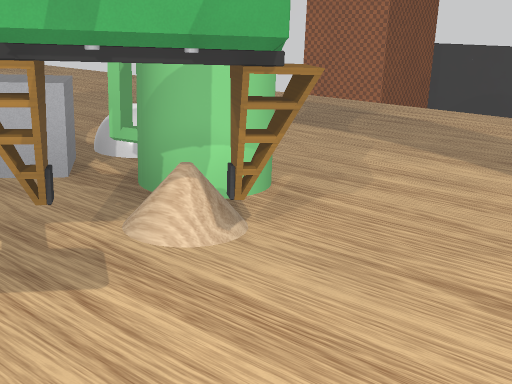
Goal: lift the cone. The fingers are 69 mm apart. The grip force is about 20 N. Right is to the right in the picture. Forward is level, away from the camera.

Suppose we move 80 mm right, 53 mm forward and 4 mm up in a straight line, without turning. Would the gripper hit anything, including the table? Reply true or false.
true
